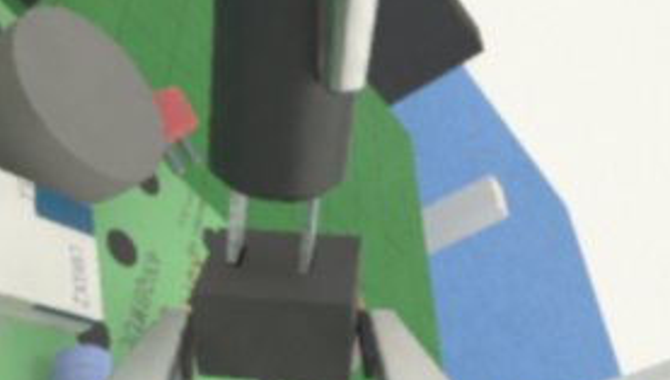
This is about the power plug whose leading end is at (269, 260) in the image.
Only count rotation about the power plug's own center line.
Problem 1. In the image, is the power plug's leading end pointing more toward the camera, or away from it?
away
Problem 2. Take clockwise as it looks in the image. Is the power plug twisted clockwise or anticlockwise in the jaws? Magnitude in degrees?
clockwise, 28.3 degrees
